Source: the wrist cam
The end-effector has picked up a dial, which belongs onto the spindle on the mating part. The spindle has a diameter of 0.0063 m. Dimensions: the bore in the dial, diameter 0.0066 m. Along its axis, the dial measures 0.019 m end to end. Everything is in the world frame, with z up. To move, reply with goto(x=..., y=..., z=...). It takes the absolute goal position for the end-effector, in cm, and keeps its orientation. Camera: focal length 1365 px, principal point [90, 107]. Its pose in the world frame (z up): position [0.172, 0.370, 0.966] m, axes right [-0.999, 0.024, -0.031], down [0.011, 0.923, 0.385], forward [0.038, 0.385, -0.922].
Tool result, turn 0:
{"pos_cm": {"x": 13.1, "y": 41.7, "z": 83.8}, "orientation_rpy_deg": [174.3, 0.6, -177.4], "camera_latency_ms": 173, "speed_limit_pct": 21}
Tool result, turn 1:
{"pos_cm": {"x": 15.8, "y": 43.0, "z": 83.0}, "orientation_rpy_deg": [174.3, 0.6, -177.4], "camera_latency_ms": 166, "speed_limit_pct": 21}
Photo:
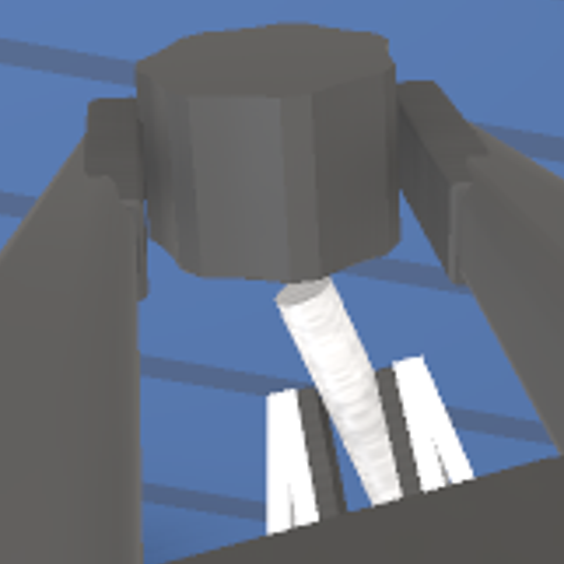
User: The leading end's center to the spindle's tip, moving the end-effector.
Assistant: goto(x=15.5, y=43.6, z=83.2)
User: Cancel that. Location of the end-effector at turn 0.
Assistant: {"x": 13.1, "y": 41.7, "z": 83.8}
